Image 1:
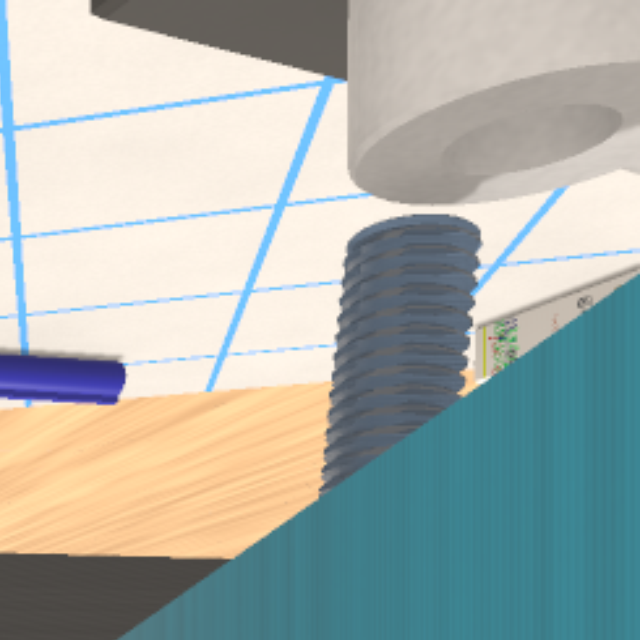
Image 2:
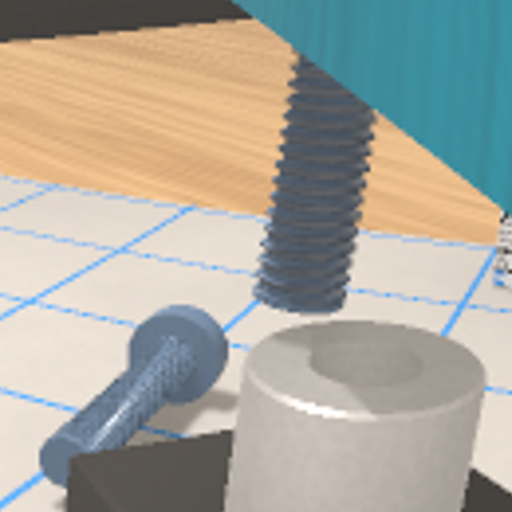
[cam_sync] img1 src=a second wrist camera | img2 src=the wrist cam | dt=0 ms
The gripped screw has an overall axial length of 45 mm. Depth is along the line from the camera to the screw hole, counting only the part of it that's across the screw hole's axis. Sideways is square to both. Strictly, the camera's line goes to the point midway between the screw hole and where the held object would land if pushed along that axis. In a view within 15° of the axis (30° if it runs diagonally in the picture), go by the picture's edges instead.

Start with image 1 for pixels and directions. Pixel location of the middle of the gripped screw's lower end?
(412, 238)

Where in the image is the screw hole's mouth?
(528, 141)

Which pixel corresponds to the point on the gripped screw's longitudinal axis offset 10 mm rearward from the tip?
(396, 387)

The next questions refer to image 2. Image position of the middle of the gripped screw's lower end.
(297, 301)

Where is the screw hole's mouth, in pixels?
(366, 363)

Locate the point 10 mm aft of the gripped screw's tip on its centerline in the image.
(320, 180)

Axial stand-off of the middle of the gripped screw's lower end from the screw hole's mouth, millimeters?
2 mm

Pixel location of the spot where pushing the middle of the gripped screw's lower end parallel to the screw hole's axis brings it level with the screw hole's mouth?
(294, 328)

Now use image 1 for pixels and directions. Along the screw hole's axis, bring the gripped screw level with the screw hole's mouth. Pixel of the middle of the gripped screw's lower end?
(412, 202)

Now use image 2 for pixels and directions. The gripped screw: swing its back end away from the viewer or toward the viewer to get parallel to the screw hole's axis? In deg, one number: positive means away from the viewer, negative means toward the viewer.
-5

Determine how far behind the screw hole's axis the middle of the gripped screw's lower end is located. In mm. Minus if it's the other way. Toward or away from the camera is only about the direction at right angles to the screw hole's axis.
6

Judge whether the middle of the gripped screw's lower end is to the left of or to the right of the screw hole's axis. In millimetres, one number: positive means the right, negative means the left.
-6

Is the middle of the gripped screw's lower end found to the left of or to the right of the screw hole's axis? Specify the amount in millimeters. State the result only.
6 mm left

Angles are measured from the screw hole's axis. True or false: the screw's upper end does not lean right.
false
